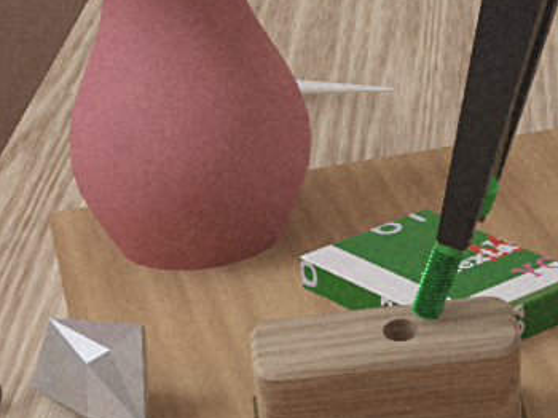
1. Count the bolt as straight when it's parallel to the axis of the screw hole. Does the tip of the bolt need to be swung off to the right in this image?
Yes.

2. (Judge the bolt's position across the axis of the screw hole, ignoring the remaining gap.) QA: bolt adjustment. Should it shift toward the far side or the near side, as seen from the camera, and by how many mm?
Near side, 5 mm

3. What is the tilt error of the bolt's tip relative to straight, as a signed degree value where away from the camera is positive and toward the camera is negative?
-6°

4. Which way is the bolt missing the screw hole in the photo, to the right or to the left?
It's missing it to the right.

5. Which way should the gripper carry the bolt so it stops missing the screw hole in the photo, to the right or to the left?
It should carry it to the left.

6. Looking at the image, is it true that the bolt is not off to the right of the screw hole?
No
